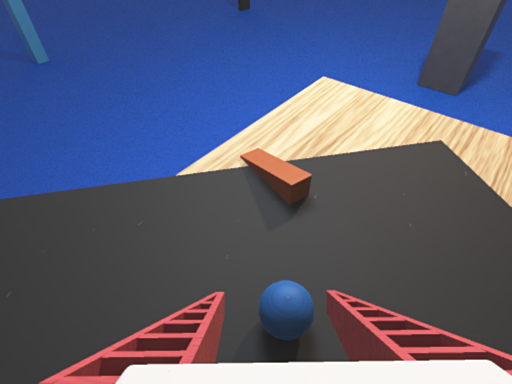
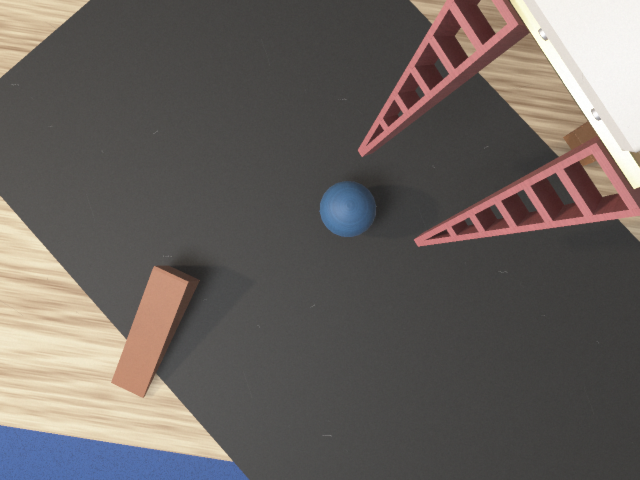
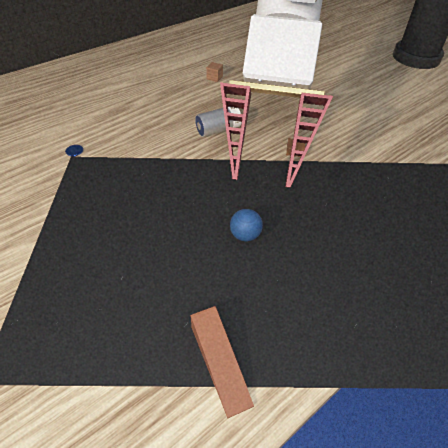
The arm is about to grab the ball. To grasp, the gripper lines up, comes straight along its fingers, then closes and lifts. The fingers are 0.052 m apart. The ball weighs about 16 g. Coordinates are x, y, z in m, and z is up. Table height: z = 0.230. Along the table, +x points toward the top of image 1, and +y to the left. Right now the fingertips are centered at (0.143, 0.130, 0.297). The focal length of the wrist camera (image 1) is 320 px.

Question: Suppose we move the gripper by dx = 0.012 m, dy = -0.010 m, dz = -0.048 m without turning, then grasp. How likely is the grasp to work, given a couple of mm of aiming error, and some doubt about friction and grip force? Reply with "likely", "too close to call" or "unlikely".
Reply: too close to call

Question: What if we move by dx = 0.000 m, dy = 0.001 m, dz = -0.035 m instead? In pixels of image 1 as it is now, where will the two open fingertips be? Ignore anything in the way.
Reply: (227, 330) and (315, 329)

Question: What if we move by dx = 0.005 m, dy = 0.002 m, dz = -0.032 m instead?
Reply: (225, 319) and (312, 318)
